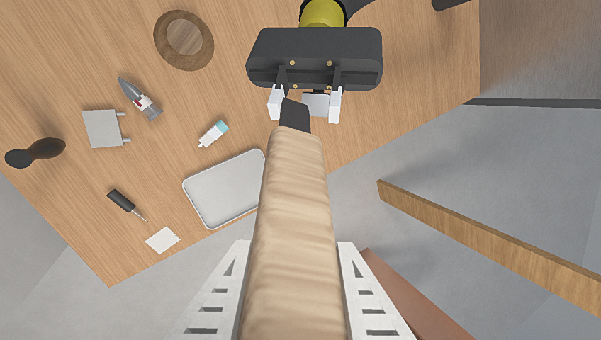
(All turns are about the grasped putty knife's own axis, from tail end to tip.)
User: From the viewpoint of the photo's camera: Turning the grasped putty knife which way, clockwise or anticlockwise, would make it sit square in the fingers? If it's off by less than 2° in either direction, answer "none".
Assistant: anticlockwise
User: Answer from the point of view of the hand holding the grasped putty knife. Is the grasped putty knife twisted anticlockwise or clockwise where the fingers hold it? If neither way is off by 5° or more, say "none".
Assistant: clockwise
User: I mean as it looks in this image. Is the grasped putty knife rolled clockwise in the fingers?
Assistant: yes
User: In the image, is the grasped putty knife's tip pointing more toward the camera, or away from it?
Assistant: away
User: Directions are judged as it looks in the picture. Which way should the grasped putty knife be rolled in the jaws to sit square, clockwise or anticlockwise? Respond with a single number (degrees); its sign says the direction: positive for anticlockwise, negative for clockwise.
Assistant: 18
